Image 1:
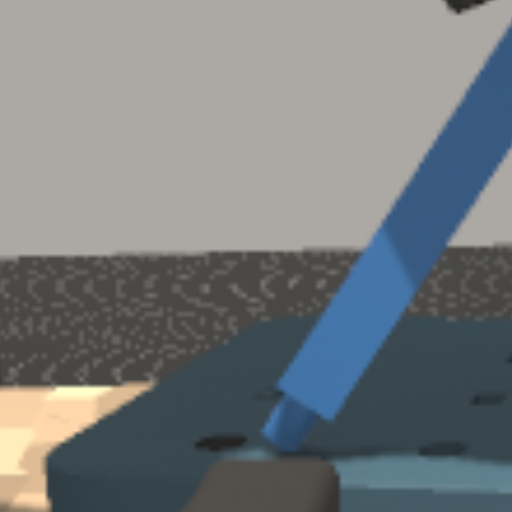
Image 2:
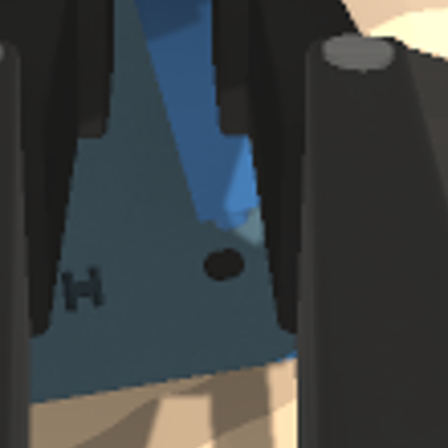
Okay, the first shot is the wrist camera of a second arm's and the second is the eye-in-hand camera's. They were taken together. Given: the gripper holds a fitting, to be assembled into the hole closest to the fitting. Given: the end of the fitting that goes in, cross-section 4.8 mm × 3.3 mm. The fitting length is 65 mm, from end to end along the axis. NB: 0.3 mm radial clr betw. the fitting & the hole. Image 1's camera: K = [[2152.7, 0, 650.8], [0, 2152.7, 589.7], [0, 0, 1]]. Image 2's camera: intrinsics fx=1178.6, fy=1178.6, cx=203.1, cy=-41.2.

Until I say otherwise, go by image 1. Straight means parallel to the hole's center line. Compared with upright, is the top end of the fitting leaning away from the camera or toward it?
toward
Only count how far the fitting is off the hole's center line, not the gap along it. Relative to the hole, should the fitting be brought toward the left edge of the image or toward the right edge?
It should be brought toward the left edge.
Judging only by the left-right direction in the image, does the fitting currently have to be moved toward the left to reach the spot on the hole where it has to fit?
Yes
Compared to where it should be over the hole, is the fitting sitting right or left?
right
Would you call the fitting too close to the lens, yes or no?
Yes
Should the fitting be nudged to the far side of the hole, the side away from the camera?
Yes
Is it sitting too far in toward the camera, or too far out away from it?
Too far in toward the camera
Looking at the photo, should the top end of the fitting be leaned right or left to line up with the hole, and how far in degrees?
Left, 33°
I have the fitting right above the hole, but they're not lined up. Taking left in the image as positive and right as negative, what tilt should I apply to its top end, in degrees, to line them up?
33°
